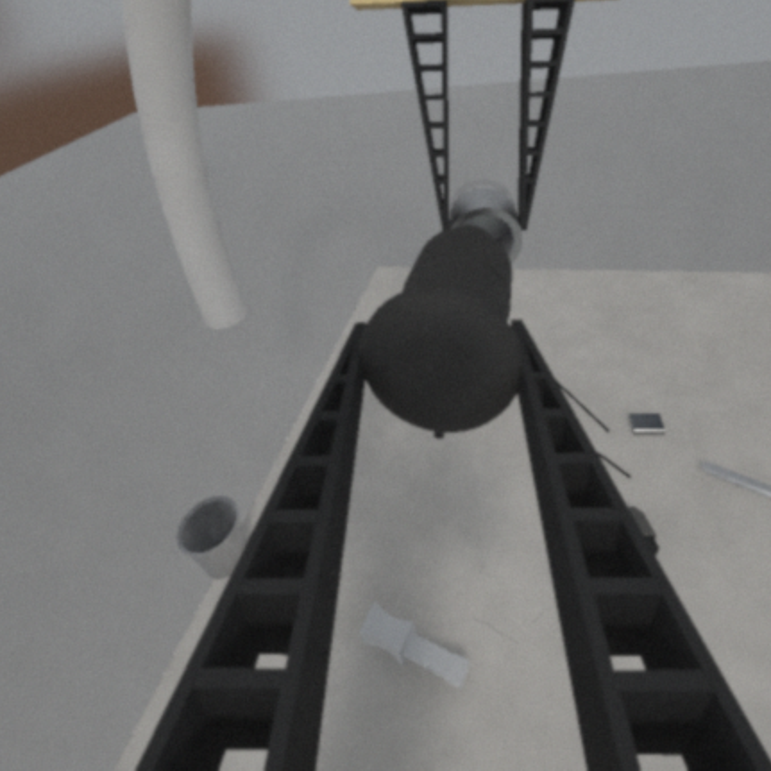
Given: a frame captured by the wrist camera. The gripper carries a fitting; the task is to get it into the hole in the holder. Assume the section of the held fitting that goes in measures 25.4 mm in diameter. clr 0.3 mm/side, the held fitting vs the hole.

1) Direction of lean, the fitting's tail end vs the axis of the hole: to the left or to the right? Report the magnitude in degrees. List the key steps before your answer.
Leading end at [469, 249]
50 mm back along its center line: [455, 302]
If it were straight, that would be at [472, 318]
The difference has a component of 15.8 px to the left
At about 2.95 px/mm, that's 15.8 / 2.95 = 5.4 mm
Its tail end leans asin(5.4 / 50) = 6° that way, so its leading end points to the right
Answer: left, 6°

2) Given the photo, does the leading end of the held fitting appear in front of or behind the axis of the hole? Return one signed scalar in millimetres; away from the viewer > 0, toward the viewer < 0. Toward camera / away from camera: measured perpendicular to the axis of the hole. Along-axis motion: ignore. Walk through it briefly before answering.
Leading end at [469, 249], hole at [485, 241]
Gap along the axis ≈ 21.2 mm
Pushed straight in, it lands at [468, 228]
Its miss has a component of 14.0 px toward the viewer
Scale that way ≈ 1.93 px/mm
Offset = 14.0 / 1.93 = 7.3 mm
Answer: -7.3

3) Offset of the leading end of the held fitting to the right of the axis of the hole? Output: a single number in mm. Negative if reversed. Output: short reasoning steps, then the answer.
Leading end at [469, 249], hole at [485, 241]
Gap along the axis ≈ 21.2 mm
Pushed straight in, it lands at [468, 228]
Its miss has a component of 15.5 px to the left
Scale that way ≈ 2.17 px/mm
Offset = 15.5 / 2.17 = 7.1 mm
Answer: -7.1

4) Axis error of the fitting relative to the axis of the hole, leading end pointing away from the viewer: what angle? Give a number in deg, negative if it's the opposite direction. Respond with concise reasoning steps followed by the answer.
If it were straight, the fitting would be seen about 28° from end-on
It's seen about 22° from end-on
Its tail end leans 28 - 22 = 6° toward the viewer, so its leading end points away from the viewer
Answer: 6
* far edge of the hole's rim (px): [486, 265]
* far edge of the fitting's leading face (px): [471, 273]
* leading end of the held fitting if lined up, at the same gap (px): [487, 263]
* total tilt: 9°
